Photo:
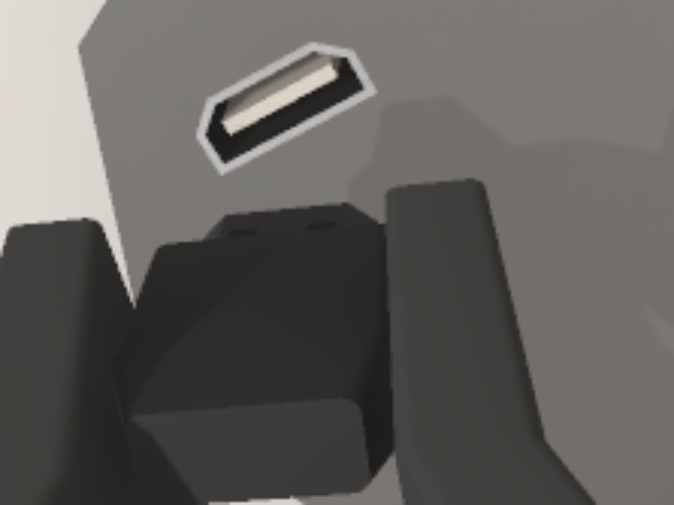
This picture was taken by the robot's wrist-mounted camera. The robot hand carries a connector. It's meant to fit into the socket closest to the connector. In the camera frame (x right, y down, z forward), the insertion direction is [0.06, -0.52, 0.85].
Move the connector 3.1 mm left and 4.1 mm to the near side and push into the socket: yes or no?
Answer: No. Turn the connector 22° counterclockwise, as seen from its tail end. Then make that move, and push it straight in.
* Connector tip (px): [290, 233]
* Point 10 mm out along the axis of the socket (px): [269, 145]
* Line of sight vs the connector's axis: 25°
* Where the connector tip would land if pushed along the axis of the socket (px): [304, 153]
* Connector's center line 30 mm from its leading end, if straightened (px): [256, 439]
